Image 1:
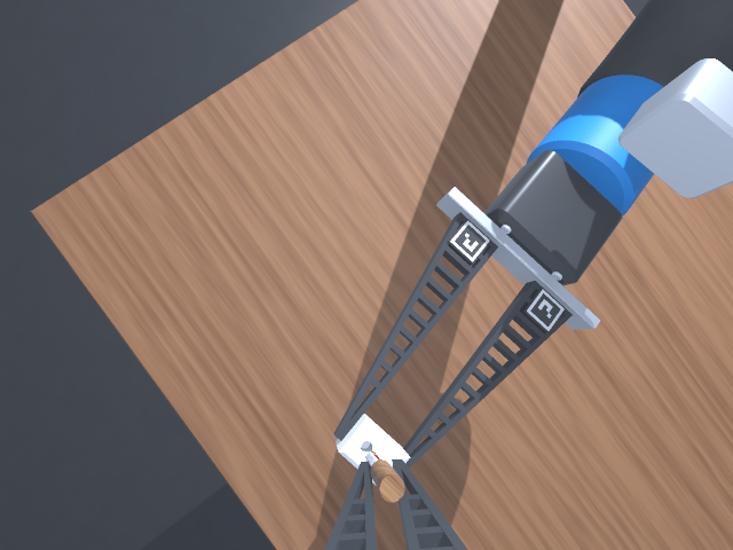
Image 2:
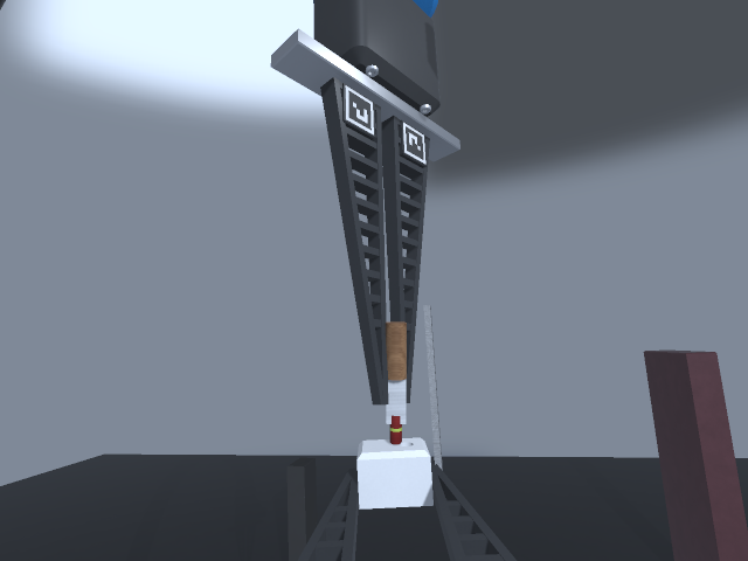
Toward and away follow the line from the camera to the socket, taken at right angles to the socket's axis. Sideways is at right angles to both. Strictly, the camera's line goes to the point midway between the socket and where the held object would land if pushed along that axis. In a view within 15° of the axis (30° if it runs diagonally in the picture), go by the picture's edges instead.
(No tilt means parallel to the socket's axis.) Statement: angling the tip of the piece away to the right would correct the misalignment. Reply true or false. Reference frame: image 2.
true
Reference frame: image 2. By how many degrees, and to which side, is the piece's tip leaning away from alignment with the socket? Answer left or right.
4 degrees, left
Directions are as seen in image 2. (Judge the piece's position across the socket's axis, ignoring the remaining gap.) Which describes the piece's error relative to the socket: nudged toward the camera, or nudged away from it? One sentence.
It's nudged away from the camera.
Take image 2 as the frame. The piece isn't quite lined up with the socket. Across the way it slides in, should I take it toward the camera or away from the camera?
toward
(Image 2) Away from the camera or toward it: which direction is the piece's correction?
Toward the camera.
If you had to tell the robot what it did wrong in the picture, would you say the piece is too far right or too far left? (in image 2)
I'd say it's too far left.
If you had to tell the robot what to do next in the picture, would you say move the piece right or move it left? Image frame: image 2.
I'd say move it right.
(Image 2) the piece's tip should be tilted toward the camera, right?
yes
